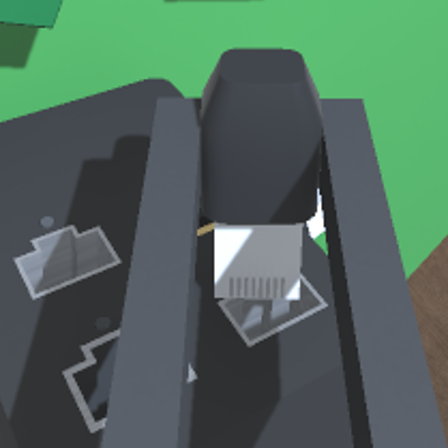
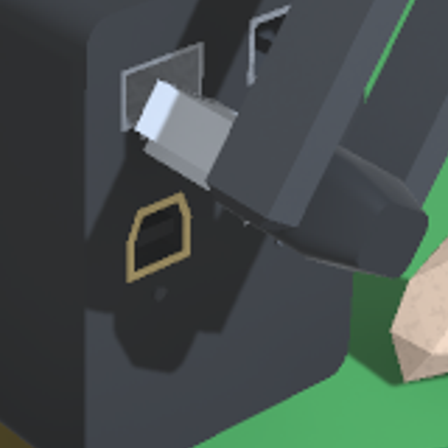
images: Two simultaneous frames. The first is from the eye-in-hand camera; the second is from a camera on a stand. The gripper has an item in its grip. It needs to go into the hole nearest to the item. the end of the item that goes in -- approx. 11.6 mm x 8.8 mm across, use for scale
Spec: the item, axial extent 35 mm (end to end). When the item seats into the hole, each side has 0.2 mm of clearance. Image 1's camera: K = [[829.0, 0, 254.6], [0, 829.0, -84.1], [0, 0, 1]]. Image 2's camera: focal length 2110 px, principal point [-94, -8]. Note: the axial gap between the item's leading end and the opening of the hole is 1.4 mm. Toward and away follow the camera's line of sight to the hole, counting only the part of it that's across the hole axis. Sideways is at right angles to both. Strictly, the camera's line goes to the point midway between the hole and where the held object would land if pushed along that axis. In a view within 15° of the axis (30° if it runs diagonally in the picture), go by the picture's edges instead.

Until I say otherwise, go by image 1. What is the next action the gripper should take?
Tilt the item's back end 2 deg right, pivoting on its leading end. Twist it 32 deg counterclockwise, as seen from its back end. Shift the item 0.0026 m right and 0.0023 m towards the camera. Then slide it straight in.
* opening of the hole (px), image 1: [272, 304]
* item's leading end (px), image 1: [256, 281]
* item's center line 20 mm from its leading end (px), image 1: [259, 164]
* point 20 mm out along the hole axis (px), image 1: [283, 191]
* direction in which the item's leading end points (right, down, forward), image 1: [-0.02, 0.93, 0.37]
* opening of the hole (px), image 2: [162, 86]
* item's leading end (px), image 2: [173, 113]
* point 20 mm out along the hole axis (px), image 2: [279, 147]
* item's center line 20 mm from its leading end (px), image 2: [293, 182]
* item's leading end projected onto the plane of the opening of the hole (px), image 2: [165, 109]
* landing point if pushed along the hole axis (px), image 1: [255, 288]
